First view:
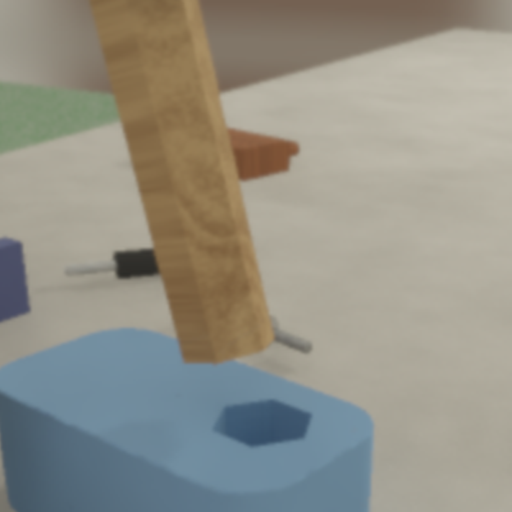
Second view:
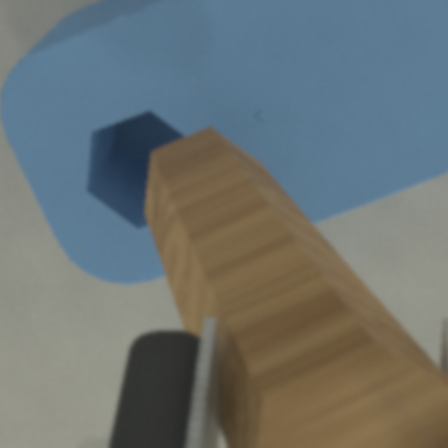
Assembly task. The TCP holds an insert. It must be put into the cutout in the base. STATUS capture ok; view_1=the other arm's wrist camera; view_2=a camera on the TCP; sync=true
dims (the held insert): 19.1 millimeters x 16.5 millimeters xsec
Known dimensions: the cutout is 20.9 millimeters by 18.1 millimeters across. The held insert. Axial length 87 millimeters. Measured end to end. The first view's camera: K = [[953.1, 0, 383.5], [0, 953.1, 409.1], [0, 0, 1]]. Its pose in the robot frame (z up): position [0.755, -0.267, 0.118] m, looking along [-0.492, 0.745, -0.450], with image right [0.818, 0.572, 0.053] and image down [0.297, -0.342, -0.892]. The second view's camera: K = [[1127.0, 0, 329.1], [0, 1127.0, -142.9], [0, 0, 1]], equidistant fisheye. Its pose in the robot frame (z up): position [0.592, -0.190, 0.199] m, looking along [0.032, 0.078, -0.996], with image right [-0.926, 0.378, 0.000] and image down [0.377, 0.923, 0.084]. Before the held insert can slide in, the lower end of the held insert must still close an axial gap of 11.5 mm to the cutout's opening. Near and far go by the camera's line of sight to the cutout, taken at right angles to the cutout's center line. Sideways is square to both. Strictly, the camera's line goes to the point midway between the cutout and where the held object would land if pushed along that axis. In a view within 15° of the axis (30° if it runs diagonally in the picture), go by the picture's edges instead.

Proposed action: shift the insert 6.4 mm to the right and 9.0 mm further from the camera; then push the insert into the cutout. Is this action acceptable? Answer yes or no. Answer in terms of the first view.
No. That move goes the wrong way. Tilt the insert's back end 12.2° to the right and 10.2° nearer to the camera, pivoting on its tip. Move the insert 6.4 mm to the right and 9.0 mm nearer to the camera. Then guide it straight in.
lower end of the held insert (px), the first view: [229, 350]
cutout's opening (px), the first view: [263, 422]
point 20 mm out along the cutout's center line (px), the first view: [262, 327]
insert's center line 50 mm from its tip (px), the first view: [166, 90]
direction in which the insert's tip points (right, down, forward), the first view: [0.18, 0.93, 0.31]
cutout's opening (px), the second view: [143, 170]
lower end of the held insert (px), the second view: [202, 187]
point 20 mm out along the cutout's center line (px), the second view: [122, 218]
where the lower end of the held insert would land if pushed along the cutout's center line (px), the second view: [210, 161]
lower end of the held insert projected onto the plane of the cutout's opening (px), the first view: [231, 402]
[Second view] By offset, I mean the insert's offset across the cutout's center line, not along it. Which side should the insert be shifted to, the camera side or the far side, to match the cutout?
The far side, 5.7 mm.
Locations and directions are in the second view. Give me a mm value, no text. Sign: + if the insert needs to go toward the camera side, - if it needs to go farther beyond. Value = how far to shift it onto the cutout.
-5.7
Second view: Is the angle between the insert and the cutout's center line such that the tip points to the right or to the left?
left
